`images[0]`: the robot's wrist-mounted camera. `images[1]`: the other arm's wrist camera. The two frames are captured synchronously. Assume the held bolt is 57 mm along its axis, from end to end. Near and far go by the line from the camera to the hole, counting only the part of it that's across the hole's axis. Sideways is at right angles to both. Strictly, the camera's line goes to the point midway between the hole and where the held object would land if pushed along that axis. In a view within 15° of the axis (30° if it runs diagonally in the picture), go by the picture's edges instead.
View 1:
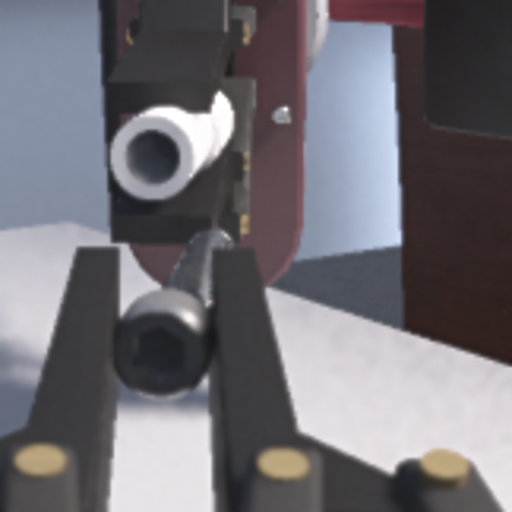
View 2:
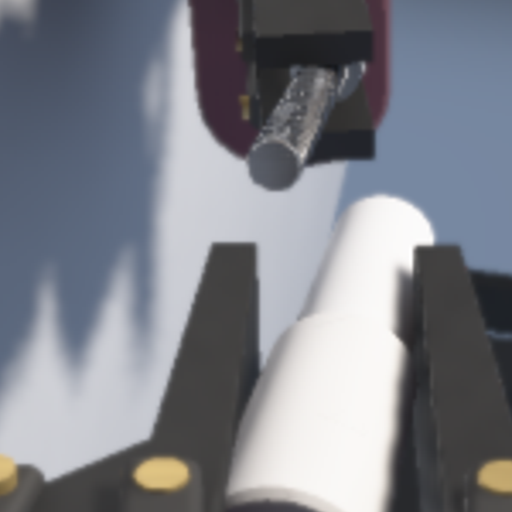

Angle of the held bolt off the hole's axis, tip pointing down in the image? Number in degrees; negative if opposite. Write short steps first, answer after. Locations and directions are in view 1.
Tip at x=212, y=251
50 mm back along its center line: x=167, y=337
If it were straight, that would be at x=177, y=328
The difference has a component of 9.3 px down in the image
At about 7.71 px/mm, that's 9.3 / 7.71 = 1.2 mm
Its back end leans asin(1.2 / 50) = 1° that way, so its tip points up in the image
=> -1
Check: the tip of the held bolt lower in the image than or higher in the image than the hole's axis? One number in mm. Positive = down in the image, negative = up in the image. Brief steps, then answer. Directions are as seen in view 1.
Tip at x=212, y=251, hole at x=152, y=157
Gap along the axis ≈ 1.0 mm
Pushed straight in, it lands at x=212, y=249
Its miss has a component of 90.5 px down in the image
Scale that way ≈ 5.97 px/mm
Offset = 90.5 / 5.97 = 15.2 mm
=> +15.2
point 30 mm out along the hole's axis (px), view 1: x=124, y=182
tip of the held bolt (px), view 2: x=273, y=166
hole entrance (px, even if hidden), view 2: x=382, y=244
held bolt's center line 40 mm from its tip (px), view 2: x=317, y=84
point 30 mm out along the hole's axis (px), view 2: x=406, y=165
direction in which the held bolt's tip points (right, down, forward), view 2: [-0.16, 0.39, -0.91]
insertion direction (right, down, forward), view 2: [-0.18, 0.41, -0.89]
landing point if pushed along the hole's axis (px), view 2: x=272, y=168
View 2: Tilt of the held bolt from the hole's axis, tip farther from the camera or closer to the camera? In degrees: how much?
closer, 2 degrees
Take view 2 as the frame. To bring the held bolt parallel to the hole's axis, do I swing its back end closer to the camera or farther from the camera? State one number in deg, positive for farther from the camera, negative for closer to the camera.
-2
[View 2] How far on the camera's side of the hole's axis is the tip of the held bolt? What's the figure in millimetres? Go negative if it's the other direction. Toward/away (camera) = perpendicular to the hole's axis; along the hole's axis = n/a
+3.9
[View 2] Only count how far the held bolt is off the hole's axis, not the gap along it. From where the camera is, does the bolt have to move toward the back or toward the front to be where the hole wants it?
back
